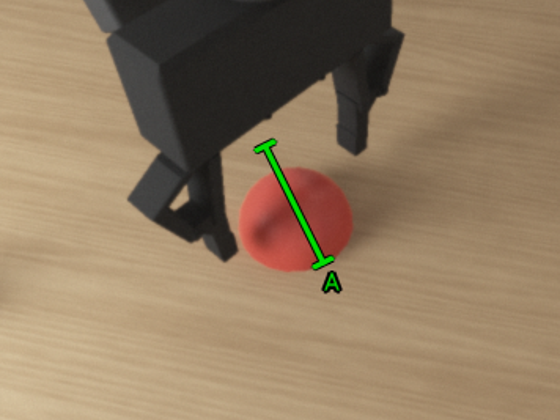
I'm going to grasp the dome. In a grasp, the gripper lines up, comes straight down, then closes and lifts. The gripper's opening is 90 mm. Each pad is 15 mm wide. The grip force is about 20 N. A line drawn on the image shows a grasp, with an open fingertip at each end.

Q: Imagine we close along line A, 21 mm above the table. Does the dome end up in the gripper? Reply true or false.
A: false
